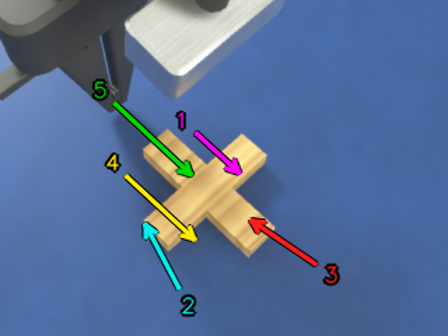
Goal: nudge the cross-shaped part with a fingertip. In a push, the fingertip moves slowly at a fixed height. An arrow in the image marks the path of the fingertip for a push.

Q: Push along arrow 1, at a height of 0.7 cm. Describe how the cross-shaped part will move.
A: It slides, and turns clockwise by about 20° (seen from above).
